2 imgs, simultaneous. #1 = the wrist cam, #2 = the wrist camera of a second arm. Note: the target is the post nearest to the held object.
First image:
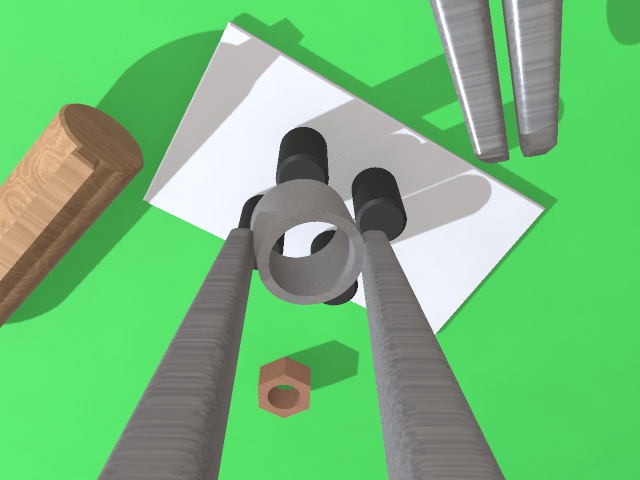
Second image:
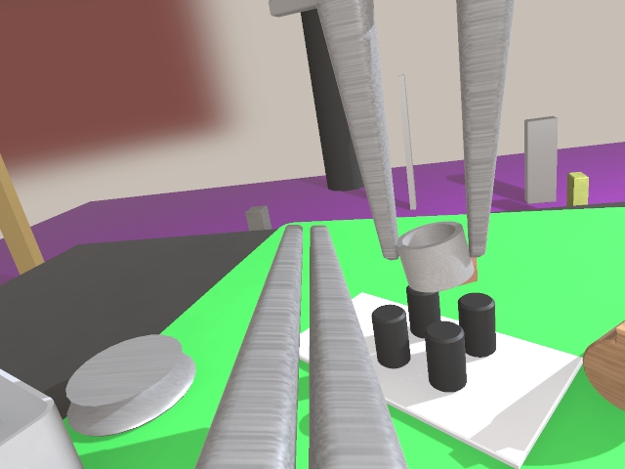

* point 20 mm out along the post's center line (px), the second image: [441, 294]
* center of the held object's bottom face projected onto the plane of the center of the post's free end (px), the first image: [301, 185]
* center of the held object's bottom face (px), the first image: [299, 223]
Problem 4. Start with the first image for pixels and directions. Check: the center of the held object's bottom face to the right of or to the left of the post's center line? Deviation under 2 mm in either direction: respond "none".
none
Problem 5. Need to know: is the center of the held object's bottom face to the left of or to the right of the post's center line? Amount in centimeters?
left, 0.02 cm
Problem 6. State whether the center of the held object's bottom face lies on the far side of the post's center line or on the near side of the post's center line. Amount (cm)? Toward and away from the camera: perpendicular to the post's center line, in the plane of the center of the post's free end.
far side, 0.21 cm
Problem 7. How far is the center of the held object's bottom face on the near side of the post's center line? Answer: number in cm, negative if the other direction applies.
-0.21
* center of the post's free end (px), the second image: [443, 329]
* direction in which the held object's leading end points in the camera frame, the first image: [-0.18, -0.50, 0.85]
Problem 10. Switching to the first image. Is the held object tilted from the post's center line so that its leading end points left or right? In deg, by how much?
left, 11 deg
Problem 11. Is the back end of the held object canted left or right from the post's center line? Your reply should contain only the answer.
right
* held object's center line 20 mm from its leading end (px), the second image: [429, 238]
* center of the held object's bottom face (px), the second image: [440, 276]
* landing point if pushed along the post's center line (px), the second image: [444, 327]
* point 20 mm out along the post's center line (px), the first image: [301, 205]
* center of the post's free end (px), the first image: [302, 180]
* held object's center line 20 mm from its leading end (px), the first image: [311, 257]
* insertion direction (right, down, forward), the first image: [0.00, -0.50, 0.87]
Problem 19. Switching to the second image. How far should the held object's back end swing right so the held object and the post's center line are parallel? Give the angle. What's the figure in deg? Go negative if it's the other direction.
+10
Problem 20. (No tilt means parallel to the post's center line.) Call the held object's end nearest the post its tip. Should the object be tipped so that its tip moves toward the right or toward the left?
Its tip should move toward the left.
